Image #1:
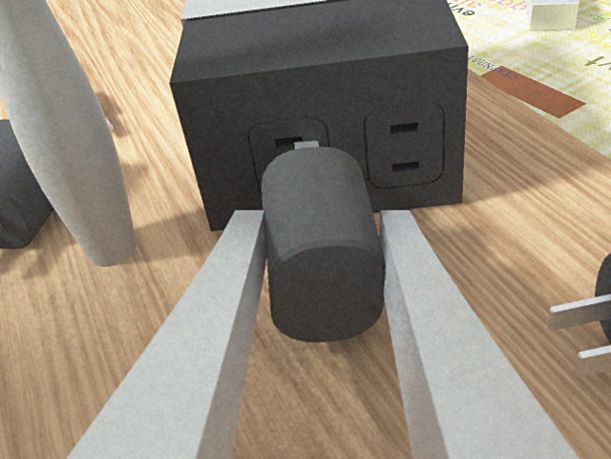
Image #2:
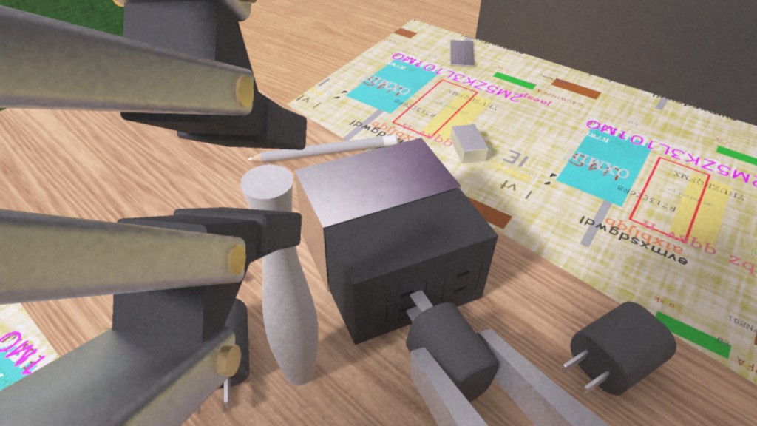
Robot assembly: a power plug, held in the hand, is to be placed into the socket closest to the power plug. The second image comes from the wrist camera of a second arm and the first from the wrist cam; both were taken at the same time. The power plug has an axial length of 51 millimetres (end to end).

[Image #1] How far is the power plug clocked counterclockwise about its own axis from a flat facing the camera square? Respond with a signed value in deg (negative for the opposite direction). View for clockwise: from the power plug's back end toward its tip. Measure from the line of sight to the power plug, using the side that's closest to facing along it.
-7
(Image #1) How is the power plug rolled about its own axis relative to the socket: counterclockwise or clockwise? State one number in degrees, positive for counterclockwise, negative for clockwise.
-6
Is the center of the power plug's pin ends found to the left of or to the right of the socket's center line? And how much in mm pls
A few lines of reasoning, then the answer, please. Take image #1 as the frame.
Tip at (306, 162), socket at (292, 161)
Gap along the axis ≈ 0.4 mm
Pushed straight in, it lands at (306, 161)
Its miss has a component of 14.3 px right
Scale that way ≈ 3.61 px/mm
Offset = 14.3 / 3.61 = 4.0 mm
Final answer: right, 4.0 mm
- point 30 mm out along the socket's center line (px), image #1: (293, 232)
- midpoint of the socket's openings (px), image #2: (406, 301)
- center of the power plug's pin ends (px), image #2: (413, 300)
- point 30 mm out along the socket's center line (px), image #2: (435, 351)
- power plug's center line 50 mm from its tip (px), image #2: (471, 385)
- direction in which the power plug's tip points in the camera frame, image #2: [-0.46, -0.64, 0.62]
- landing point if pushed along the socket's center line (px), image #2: (413, 300)
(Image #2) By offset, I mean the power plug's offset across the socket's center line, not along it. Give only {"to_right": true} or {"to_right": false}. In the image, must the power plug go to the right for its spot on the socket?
{"to_right": false}
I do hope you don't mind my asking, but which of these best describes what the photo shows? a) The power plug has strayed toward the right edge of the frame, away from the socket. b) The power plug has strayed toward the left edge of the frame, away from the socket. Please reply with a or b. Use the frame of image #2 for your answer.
a
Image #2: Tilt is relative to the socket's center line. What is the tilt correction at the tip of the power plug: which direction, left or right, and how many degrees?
Right, 3°
